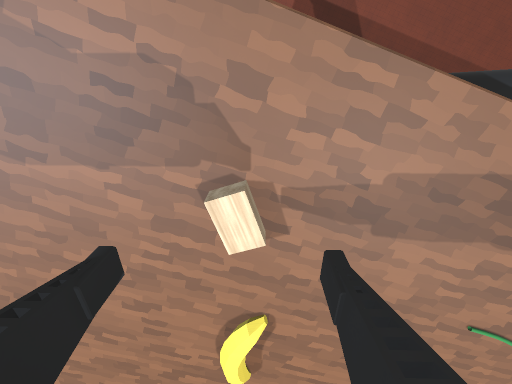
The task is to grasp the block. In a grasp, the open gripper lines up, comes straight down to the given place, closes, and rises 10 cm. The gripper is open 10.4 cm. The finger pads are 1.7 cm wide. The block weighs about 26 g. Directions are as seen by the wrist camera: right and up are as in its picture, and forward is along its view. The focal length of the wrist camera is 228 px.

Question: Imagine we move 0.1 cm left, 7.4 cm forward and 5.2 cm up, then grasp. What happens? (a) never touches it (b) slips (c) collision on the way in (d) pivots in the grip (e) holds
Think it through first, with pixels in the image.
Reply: Open fingertips: (171, 172) and (294, 173)
Their height above the table: 0.5 cm
Way in: clear.
The fingers overlap it by 1.7 cm from their tips.
They meet a corner or a slope.
That's too steep for friction to hold.
Answer: b

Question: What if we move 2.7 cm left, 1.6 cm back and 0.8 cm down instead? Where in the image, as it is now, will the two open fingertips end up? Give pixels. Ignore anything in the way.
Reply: (40, 289) and (270, 294)
